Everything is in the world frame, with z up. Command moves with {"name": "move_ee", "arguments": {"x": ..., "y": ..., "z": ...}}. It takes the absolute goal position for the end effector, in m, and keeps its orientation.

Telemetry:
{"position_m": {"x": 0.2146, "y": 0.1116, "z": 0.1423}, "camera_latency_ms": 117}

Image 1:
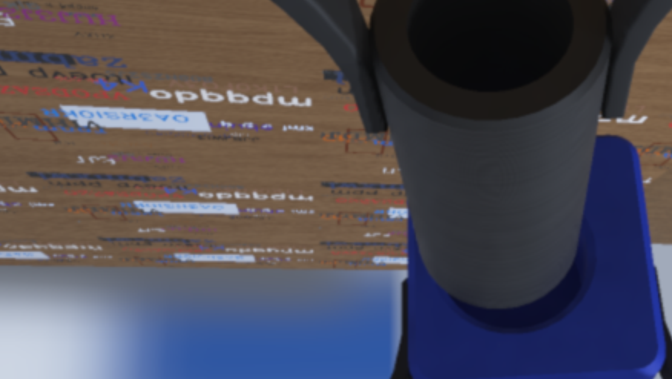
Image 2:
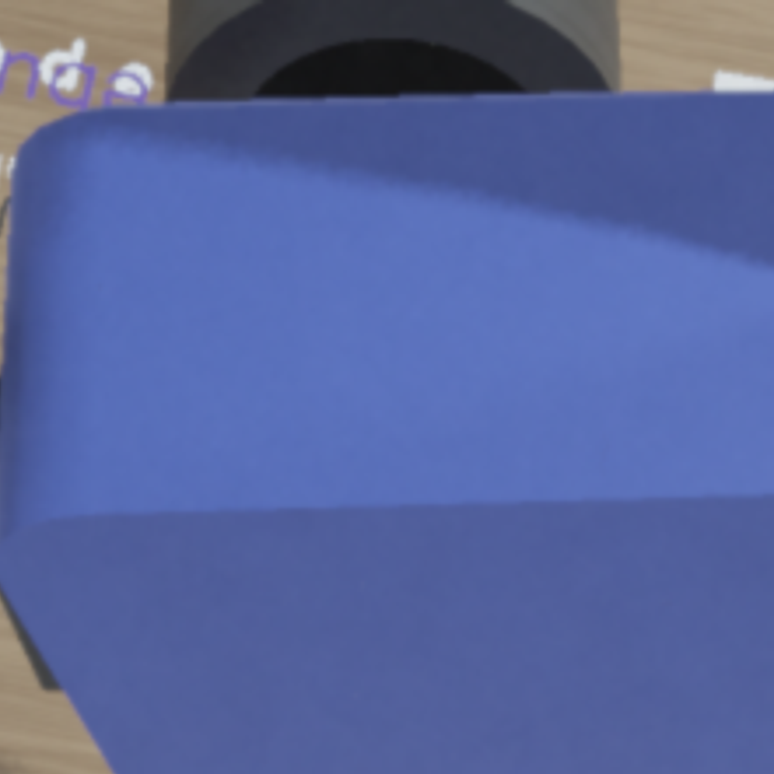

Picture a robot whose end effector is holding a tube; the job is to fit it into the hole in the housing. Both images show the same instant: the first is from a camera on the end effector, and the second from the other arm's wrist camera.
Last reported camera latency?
117 ms
